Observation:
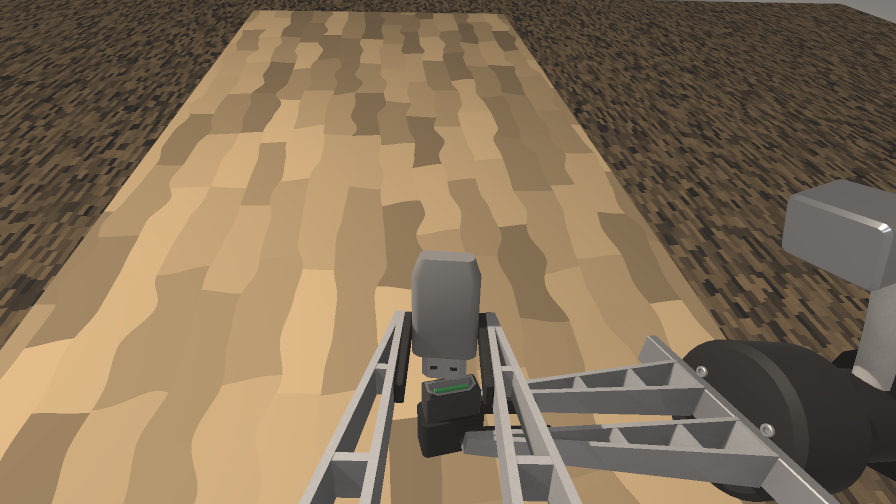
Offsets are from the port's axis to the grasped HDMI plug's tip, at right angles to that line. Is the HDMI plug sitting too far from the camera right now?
No

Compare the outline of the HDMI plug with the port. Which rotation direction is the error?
Clockwise

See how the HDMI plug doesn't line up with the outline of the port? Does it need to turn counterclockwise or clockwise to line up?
counterclockwise

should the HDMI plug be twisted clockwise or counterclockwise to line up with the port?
counterclockwise

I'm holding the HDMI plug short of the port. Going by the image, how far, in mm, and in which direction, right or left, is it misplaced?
2 mm, left

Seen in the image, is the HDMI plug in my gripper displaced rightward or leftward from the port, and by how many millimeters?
Leftward, 2 mm
